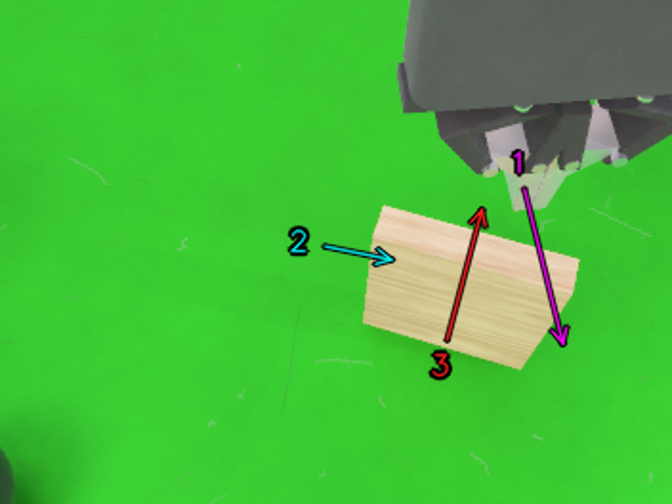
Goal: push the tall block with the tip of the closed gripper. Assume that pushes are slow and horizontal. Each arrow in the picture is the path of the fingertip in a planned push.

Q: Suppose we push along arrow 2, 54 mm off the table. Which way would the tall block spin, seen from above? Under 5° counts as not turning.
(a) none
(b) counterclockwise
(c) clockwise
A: a

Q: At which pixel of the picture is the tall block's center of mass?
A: (458, 294)

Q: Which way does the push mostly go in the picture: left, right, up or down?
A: right

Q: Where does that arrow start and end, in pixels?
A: From (324, 246) to (391, 259)
